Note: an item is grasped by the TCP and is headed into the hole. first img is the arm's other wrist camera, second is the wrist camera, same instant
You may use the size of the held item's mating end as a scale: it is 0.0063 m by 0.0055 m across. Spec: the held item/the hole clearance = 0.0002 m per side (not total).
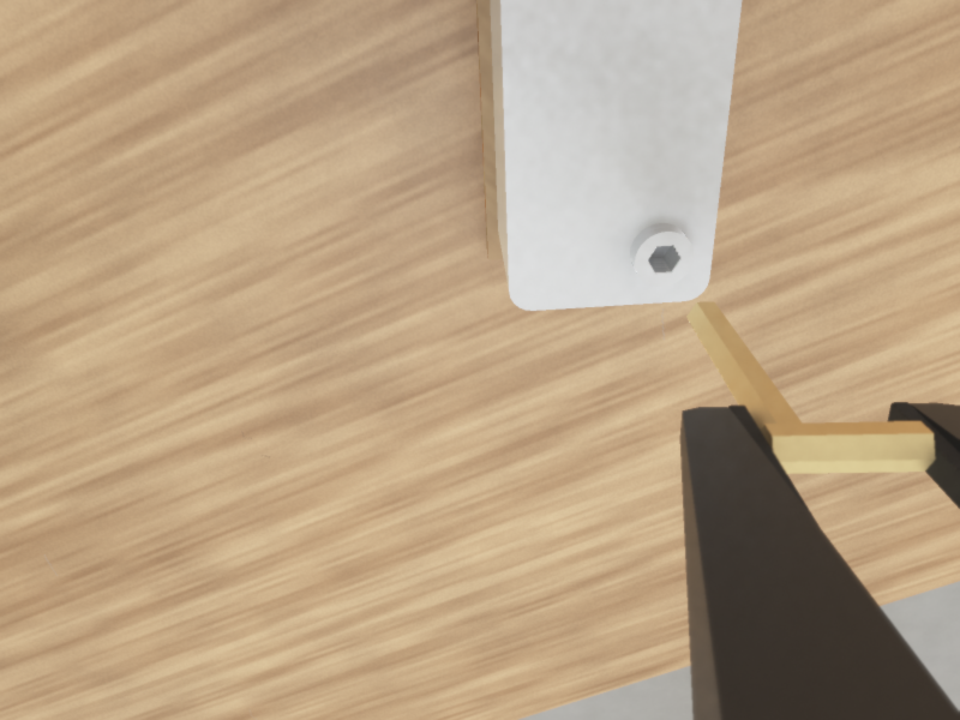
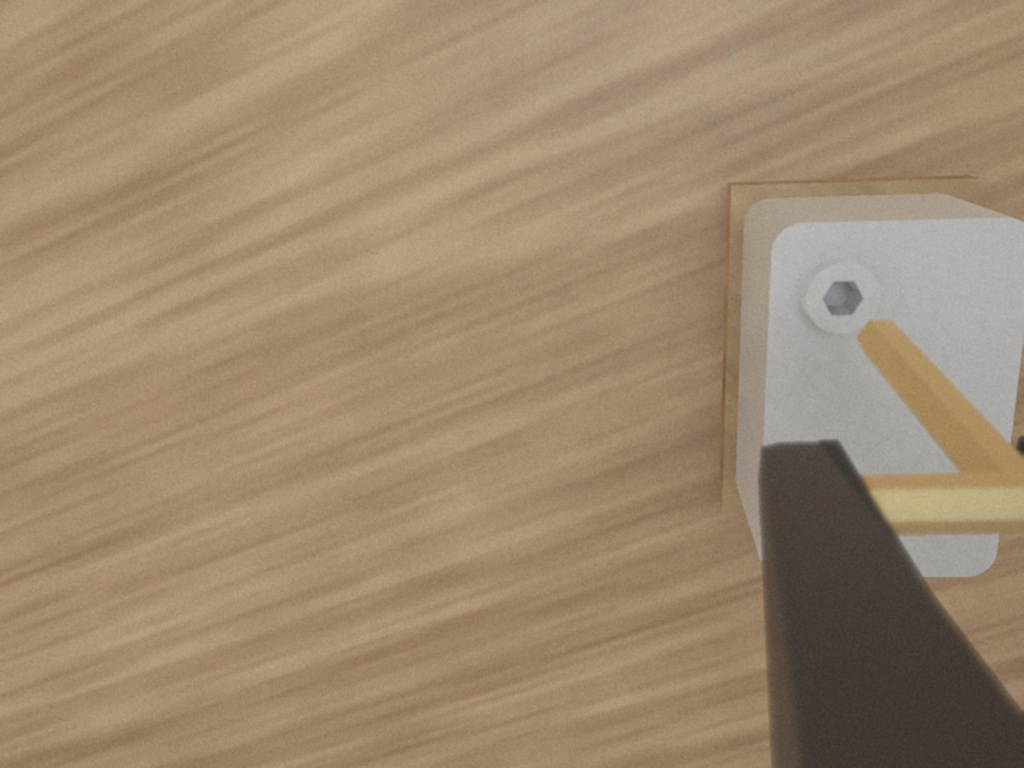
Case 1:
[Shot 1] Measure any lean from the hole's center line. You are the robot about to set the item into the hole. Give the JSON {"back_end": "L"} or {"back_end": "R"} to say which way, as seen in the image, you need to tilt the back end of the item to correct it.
{"back_end": "R"}
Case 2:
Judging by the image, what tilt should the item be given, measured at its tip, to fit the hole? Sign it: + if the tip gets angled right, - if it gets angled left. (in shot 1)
-4°
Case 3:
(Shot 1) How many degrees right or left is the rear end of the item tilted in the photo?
4° left.
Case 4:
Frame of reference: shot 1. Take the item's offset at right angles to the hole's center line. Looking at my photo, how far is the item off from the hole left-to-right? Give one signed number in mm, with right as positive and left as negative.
+0.9 mm
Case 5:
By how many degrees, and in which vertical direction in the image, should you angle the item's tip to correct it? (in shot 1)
7° up
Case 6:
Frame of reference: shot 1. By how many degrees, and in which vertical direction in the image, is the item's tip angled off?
7° down
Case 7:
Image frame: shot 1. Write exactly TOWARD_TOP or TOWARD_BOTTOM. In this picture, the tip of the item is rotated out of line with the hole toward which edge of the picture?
TOWARD_BOTTOM
